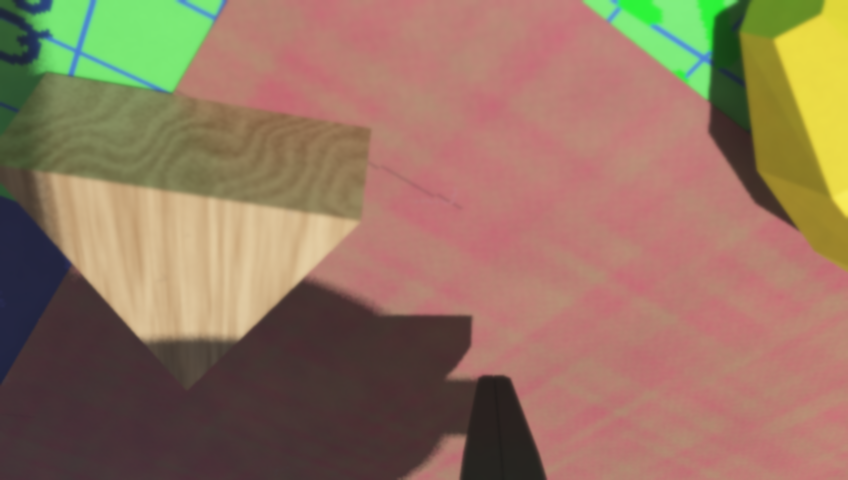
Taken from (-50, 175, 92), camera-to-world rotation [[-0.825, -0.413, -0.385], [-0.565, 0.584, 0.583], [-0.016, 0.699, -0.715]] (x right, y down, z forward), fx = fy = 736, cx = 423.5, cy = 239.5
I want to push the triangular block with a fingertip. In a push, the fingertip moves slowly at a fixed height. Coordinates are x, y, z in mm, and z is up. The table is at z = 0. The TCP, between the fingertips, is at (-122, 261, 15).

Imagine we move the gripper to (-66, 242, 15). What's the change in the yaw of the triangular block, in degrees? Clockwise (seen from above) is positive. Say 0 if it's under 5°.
-36

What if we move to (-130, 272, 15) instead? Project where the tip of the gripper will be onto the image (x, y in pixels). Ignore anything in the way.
(490, 425)

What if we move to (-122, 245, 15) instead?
(550, 341)
